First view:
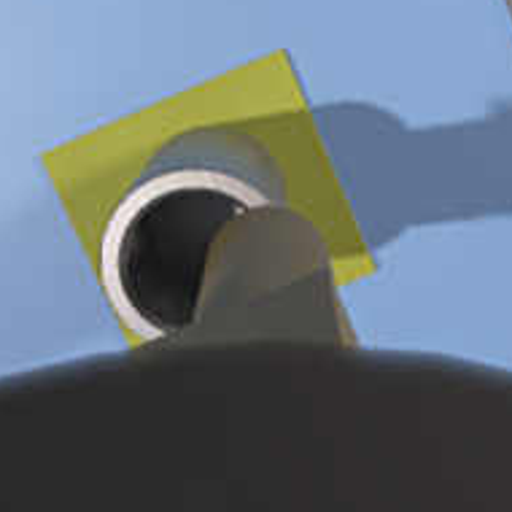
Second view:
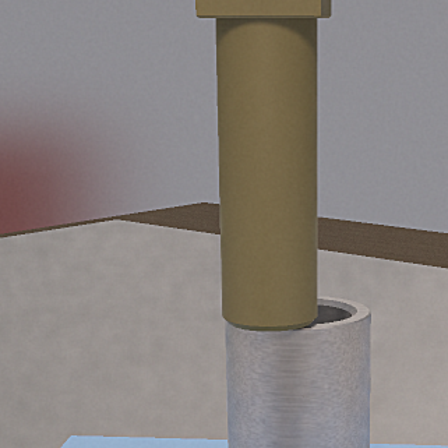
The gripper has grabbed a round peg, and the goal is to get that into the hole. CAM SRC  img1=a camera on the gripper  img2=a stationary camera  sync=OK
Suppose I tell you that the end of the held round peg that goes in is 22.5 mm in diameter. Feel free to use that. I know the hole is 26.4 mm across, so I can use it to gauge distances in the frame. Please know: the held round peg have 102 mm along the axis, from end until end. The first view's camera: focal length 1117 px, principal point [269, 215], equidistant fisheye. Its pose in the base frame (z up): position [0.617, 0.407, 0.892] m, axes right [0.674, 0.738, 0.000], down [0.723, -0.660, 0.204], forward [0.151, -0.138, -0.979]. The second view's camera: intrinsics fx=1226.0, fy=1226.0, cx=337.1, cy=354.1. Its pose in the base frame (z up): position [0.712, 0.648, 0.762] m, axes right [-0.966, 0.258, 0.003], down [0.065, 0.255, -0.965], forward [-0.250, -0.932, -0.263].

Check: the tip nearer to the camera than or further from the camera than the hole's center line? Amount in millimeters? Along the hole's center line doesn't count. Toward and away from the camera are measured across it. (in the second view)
nearer, 11.6 mm

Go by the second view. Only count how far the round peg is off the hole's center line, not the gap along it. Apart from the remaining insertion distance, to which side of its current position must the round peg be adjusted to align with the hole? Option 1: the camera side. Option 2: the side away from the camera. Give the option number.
2
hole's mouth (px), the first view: [195, 264]
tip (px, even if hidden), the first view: [268, 264]
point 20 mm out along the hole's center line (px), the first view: [188, 294]
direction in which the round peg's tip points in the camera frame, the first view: [0.00, -0.20, 0.98]
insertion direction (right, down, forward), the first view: [0.00, -0.20, 0.98]
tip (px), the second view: [270, 321]
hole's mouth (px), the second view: [298, 310]
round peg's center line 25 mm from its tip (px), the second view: [268, 216]
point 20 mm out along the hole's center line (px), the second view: [297, 229]
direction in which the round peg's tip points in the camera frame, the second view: [0.00, 0.96, 0.26]
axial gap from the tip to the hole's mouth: 0.2 mm
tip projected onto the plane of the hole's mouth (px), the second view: [270, 322]
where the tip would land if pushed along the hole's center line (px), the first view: [268, 264]
